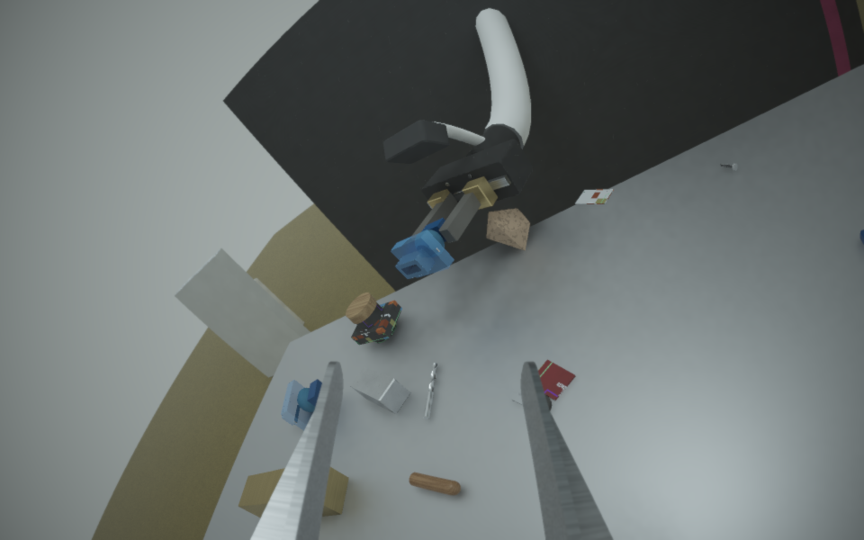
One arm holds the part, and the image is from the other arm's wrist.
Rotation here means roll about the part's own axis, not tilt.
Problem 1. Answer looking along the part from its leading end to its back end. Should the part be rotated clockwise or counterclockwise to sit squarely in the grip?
Clockwise
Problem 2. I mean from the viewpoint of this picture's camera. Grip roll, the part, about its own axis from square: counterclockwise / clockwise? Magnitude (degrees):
6.5° counterclockwise
